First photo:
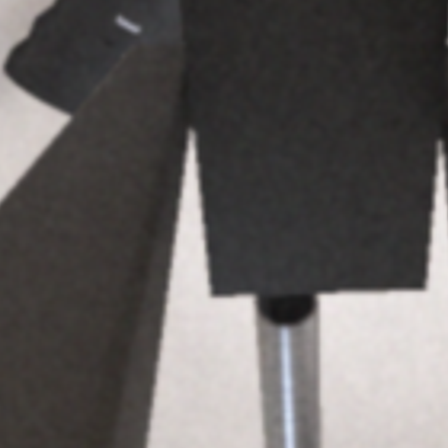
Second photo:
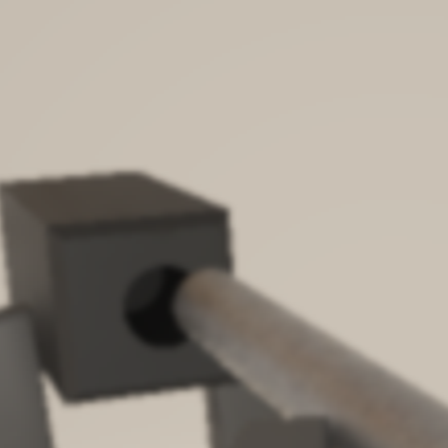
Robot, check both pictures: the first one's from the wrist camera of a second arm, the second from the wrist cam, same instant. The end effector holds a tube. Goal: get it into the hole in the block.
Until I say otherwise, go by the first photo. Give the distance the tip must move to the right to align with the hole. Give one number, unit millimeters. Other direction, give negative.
1.8
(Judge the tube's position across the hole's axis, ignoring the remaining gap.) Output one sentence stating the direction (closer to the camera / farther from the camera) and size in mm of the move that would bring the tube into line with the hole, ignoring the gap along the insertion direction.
Move it 3.2 mm closer to the camera.
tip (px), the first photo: (286, 301)
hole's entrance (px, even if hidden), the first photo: (298, 221)
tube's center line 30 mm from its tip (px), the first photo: (291, 423)
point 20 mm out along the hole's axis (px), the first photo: (300, 321)
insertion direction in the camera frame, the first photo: [0.00, -0.76, -0.65]
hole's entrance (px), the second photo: (165, 307)
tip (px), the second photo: (211, 305)
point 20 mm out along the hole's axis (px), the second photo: (199, 334)
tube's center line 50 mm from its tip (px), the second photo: (339, 397)
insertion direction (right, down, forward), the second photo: [-0.34, -0.22, 0.92]
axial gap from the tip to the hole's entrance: 19.9 mm
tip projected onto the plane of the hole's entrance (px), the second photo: (176, 281)
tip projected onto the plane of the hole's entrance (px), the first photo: (282, 201)
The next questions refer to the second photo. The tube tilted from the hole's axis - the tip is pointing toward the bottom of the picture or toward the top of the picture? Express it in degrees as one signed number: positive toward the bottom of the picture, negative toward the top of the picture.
0
